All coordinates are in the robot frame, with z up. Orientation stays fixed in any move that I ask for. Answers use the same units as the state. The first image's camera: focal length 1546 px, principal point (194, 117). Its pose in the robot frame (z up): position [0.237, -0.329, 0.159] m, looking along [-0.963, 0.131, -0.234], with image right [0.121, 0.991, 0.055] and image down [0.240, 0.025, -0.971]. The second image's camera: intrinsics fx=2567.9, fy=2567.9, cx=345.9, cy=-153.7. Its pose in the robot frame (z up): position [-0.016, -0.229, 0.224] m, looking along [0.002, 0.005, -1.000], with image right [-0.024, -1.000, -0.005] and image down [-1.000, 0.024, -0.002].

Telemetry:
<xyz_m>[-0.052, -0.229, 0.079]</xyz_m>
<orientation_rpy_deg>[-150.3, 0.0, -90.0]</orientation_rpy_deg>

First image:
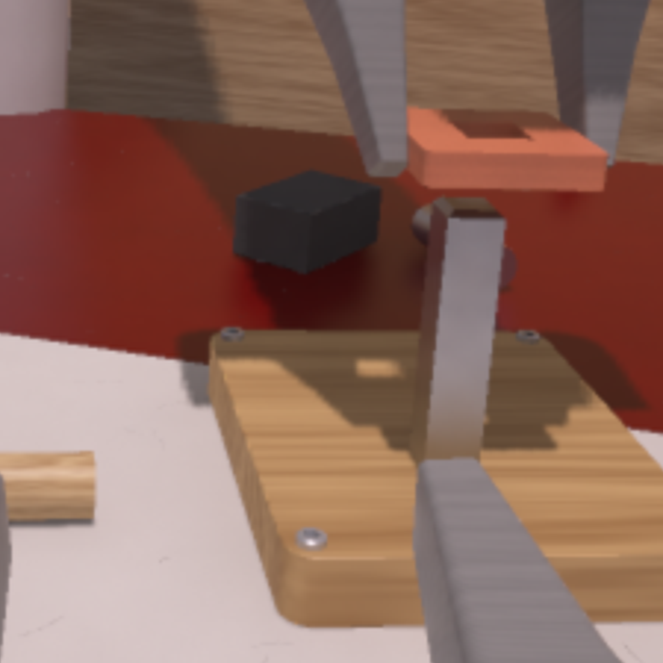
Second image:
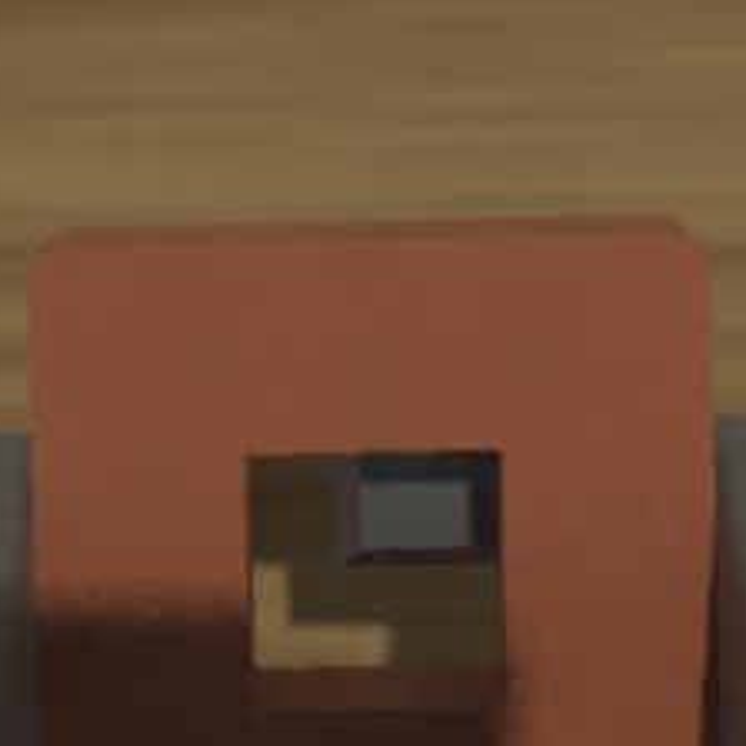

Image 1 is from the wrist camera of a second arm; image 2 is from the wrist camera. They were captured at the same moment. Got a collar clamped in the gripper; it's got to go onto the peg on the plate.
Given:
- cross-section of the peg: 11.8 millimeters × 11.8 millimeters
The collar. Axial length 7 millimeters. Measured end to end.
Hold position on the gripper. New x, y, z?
[-0.052, -0.229, 0.079]
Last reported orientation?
[-150.3, 0.0, -90.0]
